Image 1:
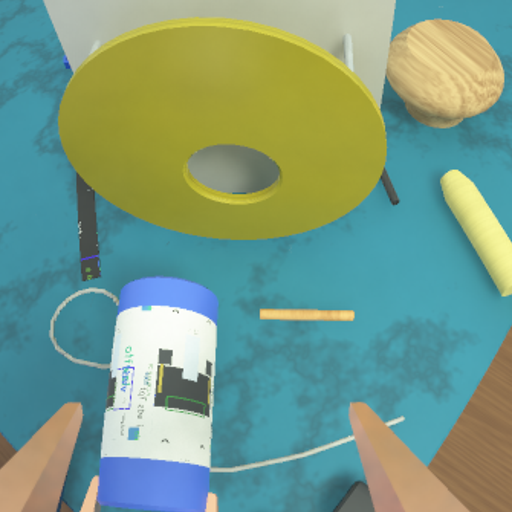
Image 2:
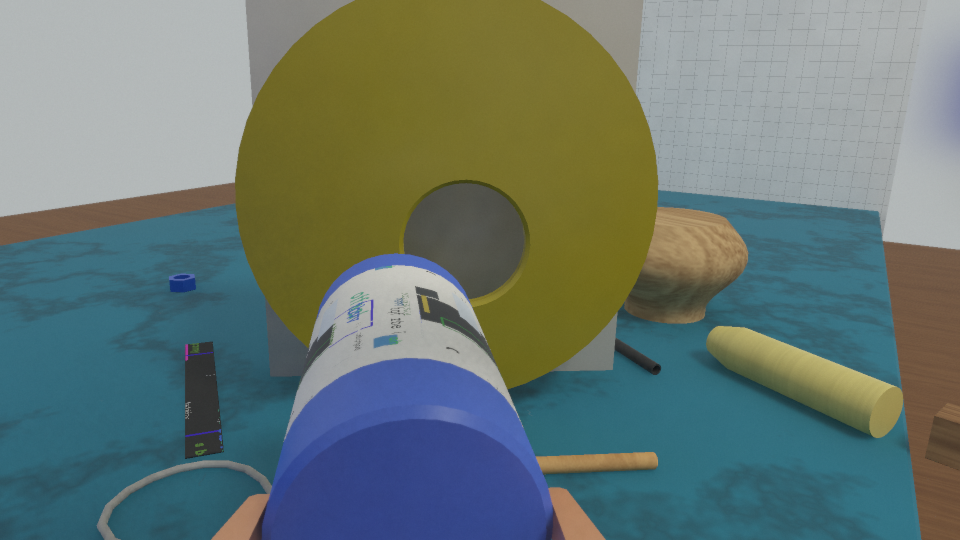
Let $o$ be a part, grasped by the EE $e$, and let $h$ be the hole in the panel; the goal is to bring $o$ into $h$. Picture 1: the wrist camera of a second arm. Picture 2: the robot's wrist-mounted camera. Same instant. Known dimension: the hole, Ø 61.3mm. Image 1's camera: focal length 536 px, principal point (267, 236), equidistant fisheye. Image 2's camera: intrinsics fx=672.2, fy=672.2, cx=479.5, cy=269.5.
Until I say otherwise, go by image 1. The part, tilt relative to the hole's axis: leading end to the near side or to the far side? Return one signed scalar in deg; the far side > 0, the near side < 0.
1
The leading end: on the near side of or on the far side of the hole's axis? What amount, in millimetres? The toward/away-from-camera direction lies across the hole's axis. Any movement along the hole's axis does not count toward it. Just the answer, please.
Far side, 20 mm
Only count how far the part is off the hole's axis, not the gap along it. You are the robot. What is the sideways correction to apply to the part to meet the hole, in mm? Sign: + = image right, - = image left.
+29 mm
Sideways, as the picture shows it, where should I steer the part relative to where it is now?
Further right
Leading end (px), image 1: (169, 296)
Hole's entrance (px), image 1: (232, 176)
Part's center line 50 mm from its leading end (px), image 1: (162, 376)
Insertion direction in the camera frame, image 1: [0.06, -0.87, 0.50]
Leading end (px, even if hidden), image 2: (396, 328)
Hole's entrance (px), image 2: (465, 245)
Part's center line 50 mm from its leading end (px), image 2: (400, 383)
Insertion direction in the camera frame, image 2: [-0.10, -0.27, 0.96]
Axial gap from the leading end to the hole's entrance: 80 mm
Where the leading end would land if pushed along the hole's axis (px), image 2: (399, 270)
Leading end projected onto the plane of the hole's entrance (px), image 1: (187, 187)
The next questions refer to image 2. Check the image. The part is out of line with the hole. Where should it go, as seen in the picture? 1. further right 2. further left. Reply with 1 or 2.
1
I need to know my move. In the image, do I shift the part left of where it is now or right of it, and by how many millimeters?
Right of it, 33 mm
